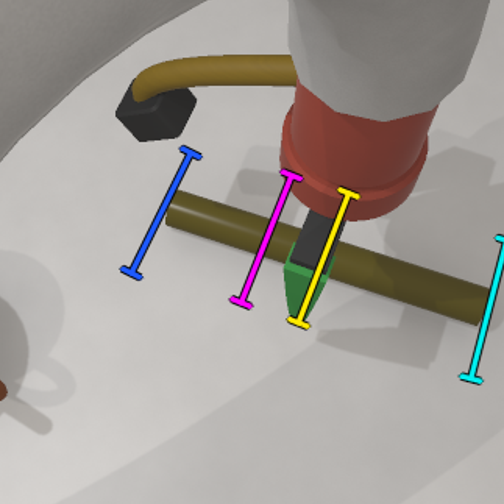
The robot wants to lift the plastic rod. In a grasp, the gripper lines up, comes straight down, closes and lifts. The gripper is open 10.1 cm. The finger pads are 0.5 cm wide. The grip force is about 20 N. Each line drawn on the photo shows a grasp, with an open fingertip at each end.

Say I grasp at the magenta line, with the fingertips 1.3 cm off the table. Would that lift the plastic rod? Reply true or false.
true
